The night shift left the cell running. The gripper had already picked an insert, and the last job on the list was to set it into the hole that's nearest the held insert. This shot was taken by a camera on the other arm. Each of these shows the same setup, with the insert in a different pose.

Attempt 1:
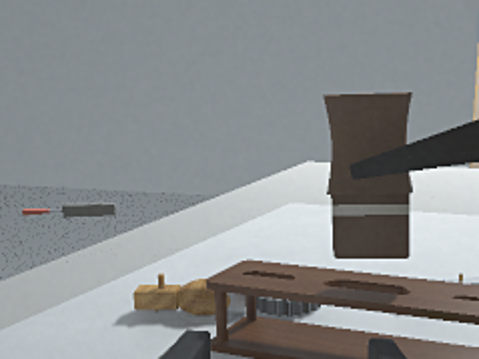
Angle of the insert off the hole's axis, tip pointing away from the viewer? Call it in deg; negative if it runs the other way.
0
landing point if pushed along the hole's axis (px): (371, 282)

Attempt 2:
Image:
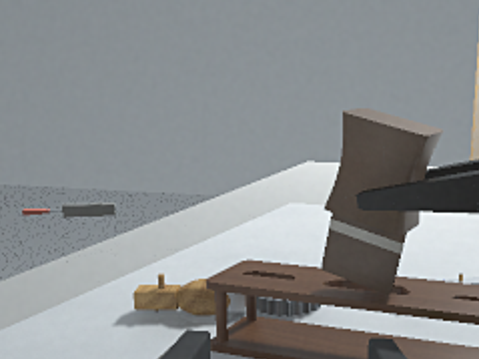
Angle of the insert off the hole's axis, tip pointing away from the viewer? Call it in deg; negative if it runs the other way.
7
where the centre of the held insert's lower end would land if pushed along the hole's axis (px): (357, 289)

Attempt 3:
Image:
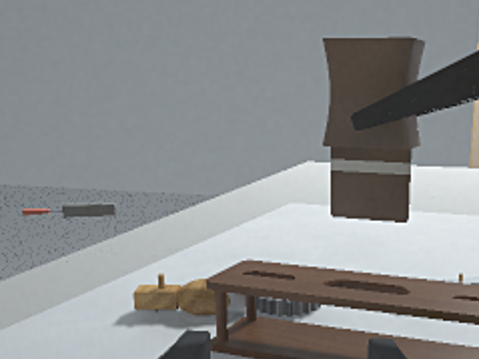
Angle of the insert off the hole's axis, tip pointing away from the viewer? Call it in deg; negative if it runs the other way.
0
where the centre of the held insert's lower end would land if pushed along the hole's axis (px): (368, 290)

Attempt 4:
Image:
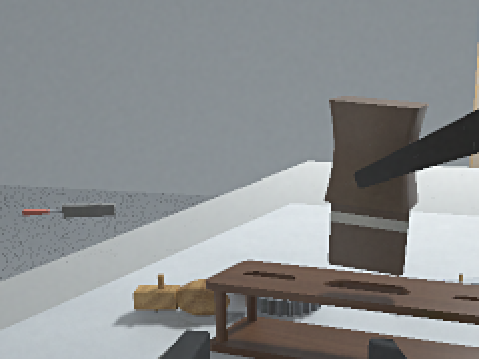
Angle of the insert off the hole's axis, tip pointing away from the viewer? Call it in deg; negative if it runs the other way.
4
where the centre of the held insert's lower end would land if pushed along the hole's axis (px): (365, 288)

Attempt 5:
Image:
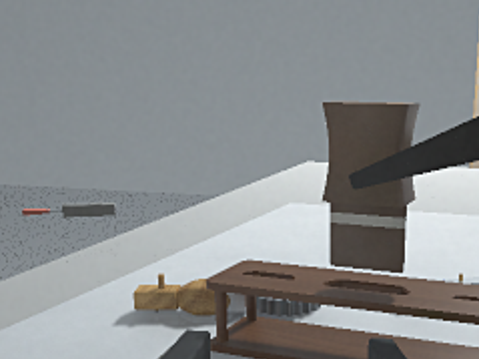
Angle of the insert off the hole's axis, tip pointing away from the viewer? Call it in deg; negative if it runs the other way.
0
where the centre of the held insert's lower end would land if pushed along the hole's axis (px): (367, 286)

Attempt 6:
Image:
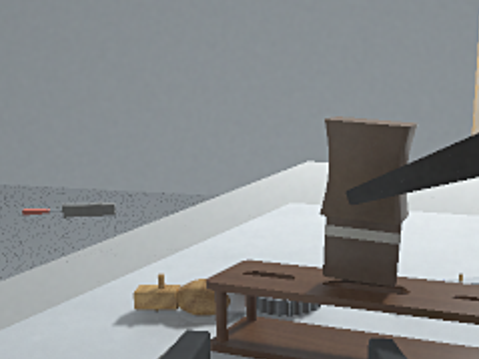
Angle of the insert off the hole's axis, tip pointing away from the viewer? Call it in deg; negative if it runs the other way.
1
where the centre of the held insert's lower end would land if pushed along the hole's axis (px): (360, 282)

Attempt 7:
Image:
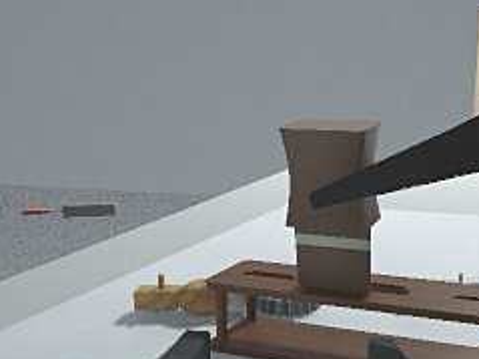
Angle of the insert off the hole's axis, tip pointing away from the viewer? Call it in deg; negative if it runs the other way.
6
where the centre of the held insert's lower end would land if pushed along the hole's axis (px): (336, 287)

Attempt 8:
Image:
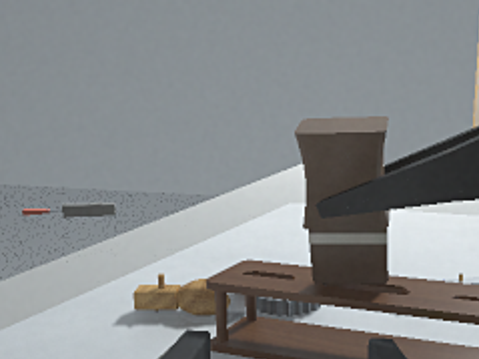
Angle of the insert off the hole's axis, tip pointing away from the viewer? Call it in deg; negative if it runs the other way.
11
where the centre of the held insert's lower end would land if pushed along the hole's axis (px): (350, 283)
